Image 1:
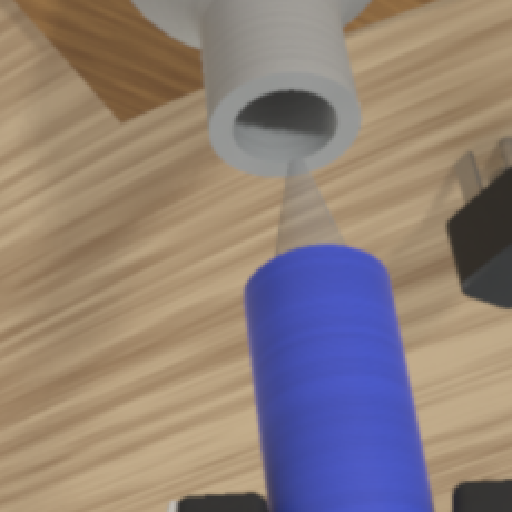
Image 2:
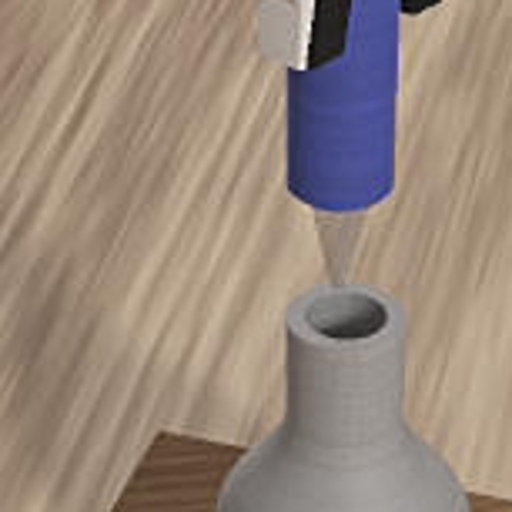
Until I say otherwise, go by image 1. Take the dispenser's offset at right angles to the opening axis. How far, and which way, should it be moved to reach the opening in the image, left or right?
1 mm left

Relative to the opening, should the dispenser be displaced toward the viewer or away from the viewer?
Toward the viewer

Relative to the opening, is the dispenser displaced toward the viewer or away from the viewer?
Away from the viewer

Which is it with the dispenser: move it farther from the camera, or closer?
Move it closer to the camera, 1 mm.
